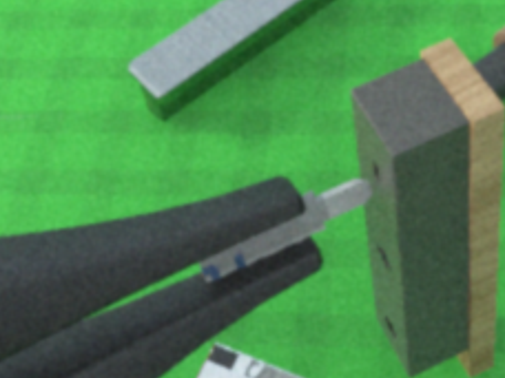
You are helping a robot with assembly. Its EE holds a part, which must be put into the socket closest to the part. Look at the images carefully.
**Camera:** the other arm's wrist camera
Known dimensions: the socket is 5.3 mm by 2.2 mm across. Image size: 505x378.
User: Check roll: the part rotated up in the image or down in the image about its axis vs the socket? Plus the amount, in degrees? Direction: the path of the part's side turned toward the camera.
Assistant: Can't tell exactly from this view: probably between 60° up and 19° up. A closer look or another angle would help.

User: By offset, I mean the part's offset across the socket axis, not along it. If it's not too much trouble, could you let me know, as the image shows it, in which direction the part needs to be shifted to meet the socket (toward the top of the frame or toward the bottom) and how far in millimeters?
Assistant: Toward the top of the frame, 2.1 mm

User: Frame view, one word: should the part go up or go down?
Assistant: up

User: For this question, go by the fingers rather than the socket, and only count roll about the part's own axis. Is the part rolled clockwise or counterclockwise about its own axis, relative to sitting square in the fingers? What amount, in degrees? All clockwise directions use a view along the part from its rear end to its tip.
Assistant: Can't tell exactly from this view: somewhere between 20° clockwise and 20° counterclockwise. A closer look or another angle would help.

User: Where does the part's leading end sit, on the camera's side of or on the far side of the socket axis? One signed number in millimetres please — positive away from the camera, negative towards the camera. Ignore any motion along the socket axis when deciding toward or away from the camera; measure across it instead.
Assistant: 8.4

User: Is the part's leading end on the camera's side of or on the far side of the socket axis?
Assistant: Far side
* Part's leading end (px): (369, 186)
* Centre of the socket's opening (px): (376, 171)
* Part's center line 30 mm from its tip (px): (230, 249)
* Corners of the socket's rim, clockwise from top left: (372, 159), (378, 168), (379, 184), (374, 175)
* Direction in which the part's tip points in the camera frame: [0.91, -0.35, 0.22]
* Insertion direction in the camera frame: [0.91, -0.35, 0.22]

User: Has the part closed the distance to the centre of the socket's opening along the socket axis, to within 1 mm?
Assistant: Yes
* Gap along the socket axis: 0.6 mm
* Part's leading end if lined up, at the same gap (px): (373, 172)
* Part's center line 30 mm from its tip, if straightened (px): (230, 249)
